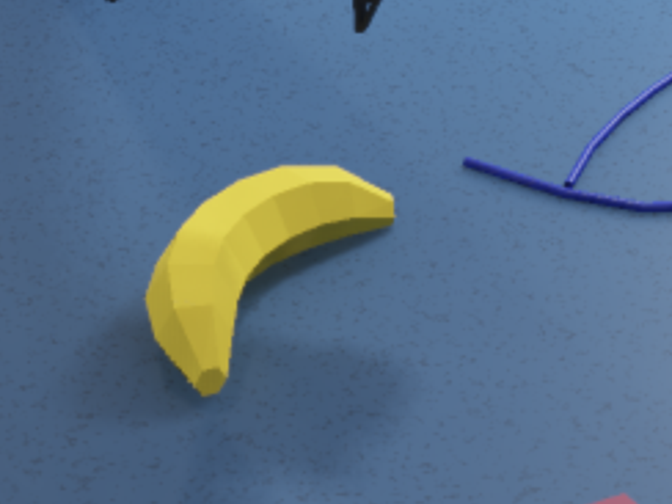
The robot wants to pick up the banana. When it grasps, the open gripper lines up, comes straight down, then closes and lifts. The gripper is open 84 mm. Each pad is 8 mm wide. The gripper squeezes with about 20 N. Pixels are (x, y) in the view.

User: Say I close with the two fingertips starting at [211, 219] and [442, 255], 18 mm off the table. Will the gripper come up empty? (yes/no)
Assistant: yes
